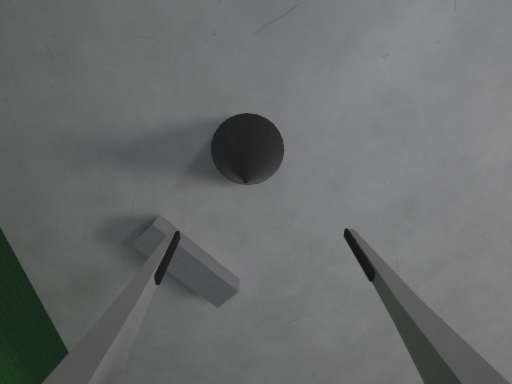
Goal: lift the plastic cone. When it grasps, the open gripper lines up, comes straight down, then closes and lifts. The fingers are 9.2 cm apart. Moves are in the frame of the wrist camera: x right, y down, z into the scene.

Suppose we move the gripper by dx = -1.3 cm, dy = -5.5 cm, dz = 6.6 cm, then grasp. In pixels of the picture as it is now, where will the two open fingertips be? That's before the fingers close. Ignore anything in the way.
(186, 152) and (300, 151)

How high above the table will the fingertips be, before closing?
7.1 cm

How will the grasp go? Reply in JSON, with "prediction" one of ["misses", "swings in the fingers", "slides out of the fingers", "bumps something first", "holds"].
{"prediction": "misses"}

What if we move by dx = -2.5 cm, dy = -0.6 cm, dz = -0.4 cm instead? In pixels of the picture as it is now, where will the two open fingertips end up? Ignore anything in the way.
(132, 224) and (300, 221)

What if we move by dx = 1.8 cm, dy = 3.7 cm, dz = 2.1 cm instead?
(217, 287) and (361, 285)
